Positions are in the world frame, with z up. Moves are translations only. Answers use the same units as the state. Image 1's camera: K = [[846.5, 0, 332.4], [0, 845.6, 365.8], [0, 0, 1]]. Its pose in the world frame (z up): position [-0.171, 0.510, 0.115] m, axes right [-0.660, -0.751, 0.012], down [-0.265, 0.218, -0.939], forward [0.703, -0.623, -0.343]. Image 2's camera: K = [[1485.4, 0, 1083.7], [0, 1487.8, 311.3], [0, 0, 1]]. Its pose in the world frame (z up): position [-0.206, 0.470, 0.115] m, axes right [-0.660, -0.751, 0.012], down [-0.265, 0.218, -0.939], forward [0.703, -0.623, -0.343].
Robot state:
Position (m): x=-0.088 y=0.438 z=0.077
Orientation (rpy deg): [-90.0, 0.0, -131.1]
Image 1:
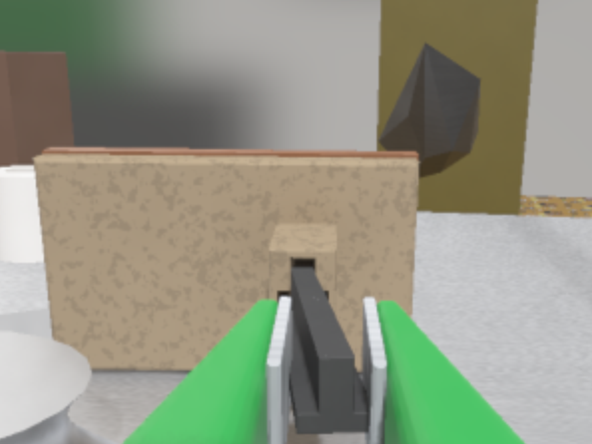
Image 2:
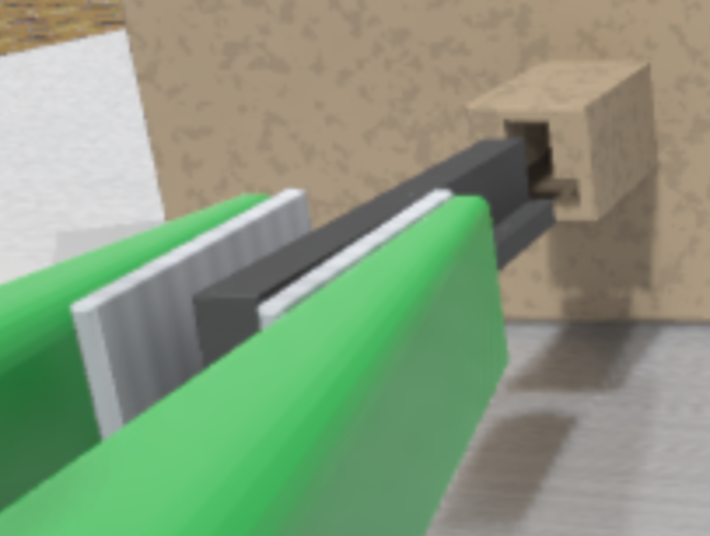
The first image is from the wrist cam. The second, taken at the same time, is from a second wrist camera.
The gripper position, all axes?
x=-0.088 y=0.438 z=0.077
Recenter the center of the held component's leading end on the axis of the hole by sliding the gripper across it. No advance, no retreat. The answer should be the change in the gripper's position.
x=0.000 y=0.000 z=0.000
